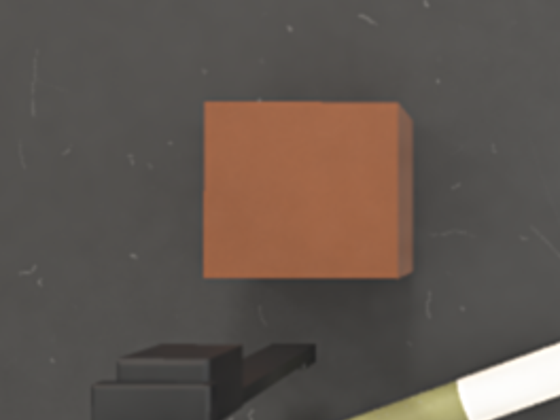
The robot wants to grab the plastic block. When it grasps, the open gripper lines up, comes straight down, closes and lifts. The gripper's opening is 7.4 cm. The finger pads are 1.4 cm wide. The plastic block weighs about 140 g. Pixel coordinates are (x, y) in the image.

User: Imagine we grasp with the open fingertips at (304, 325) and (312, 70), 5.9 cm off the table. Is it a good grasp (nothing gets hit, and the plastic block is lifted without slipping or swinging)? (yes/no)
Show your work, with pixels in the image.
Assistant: Way in: clear.
Between the pads: nothing. They close 0.9 cm short of it.
Answer: no
